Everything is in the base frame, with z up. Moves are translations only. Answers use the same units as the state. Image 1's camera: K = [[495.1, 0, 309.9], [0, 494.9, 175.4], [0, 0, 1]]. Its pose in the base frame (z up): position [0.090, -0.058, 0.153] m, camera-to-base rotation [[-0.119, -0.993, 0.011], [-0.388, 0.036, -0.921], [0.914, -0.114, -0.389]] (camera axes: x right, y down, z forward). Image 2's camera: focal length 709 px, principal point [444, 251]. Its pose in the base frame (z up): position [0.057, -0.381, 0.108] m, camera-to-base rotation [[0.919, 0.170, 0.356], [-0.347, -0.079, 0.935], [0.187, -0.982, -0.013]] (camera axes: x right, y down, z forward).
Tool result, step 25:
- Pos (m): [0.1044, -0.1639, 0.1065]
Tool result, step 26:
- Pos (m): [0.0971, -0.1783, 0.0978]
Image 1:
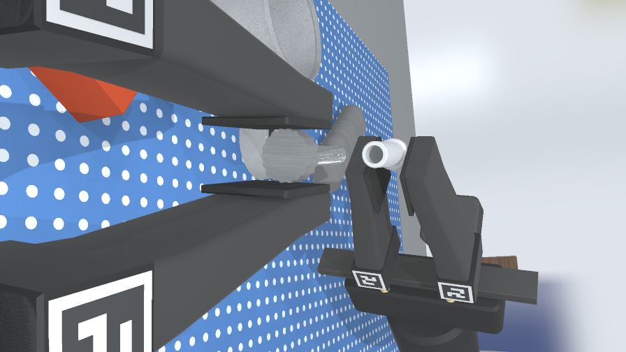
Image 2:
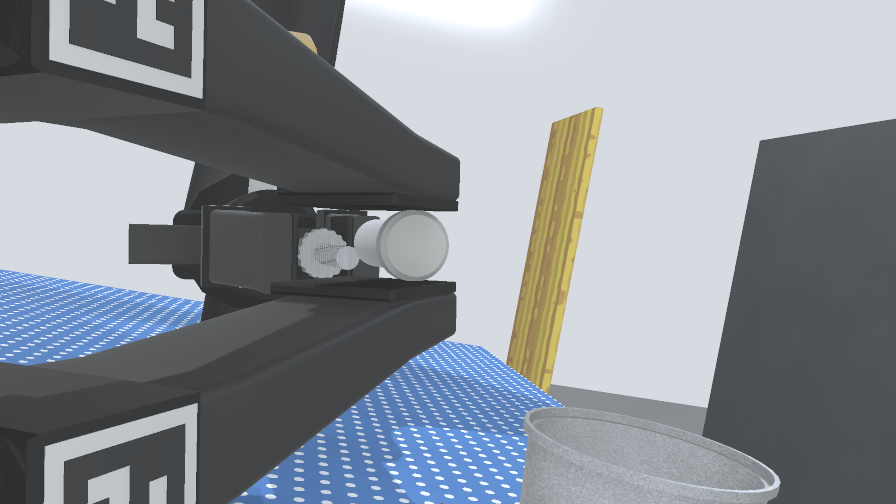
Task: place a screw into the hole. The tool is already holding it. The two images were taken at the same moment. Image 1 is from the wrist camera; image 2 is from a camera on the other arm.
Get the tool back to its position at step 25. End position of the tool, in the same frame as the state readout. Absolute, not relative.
[0.1044, -0.1639, 0.1065]
